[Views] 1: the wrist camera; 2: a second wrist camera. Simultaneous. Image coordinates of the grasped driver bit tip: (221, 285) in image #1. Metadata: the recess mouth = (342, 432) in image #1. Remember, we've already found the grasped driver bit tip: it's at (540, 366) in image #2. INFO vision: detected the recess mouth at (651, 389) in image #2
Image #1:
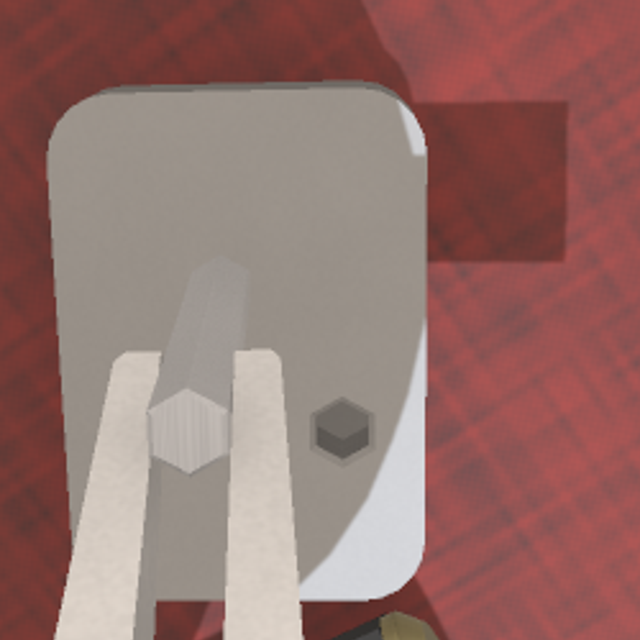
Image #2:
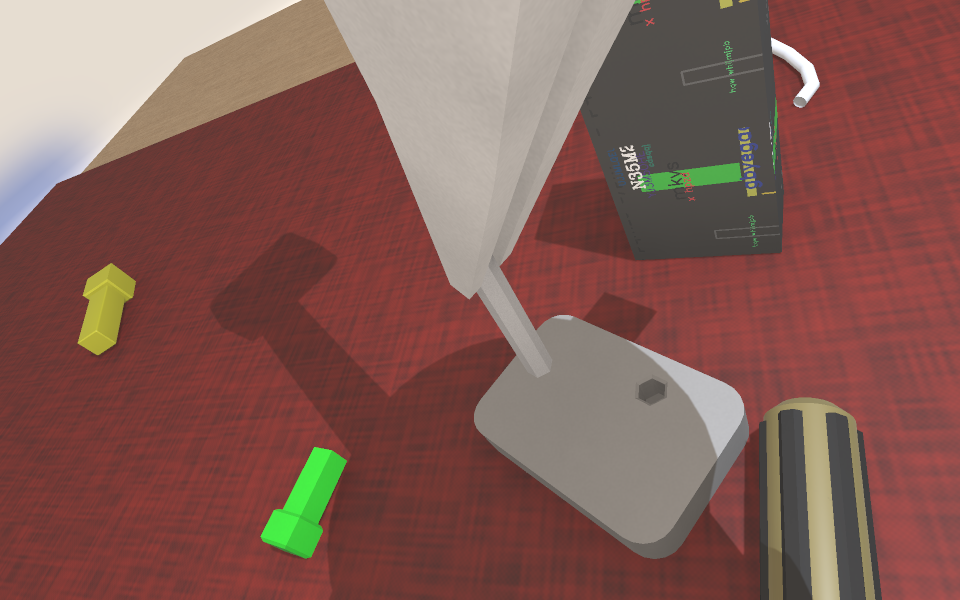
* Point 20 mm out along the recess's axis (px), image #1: (342, 484)
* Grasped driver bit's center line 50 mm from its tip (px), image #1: (192, 414)
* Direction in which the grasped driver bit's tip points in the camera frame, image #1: [0.03, -0.28, 0.96]
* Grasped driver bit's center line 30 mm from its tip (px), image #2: (500, 299)
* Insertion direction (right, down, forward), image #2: [0.42, 0.60, 0.68]
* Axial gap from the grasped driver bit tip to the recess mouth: 14.9 mm
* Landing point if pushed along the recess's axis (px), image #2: (558, 393)
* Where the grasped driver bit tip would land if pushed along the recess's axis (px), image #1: (230, 261)

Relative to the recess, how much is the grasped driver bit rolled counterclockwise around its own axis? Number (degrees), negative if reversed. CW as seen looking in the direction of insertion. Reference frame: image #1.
0

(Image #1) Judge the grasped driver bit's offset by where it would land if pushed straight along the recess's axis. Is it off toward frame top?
Yes

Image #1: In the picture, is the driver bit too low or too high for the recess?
It's too high in the picture.
